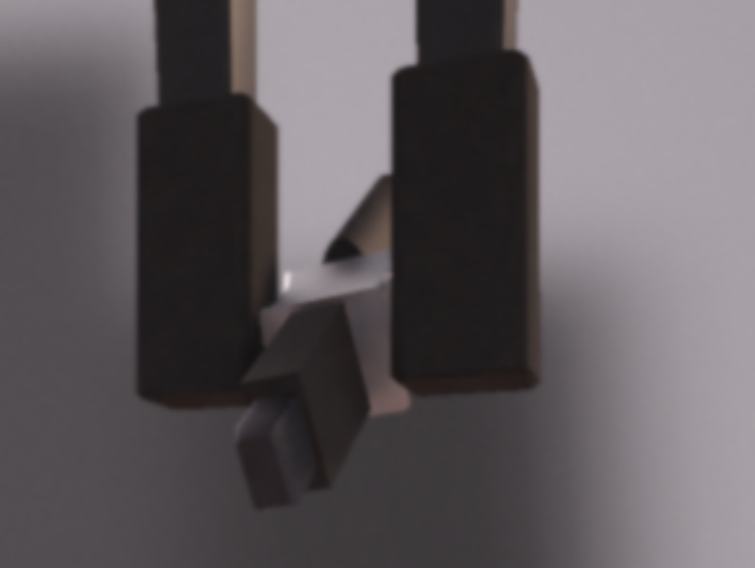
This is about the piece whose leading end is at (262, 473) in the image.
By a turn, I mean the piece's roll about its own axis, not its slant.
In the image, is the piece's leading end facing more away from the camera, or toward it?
toward
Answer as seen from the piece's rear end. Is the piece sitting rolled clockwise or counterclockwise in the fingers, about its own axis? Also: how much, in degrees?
8° clockwise
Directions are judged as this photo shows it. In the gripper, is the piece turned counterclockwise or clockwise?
counterclockwise
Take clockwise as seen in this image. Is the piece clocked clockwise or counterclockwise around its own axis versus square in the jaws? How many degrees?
8° counterclockwise
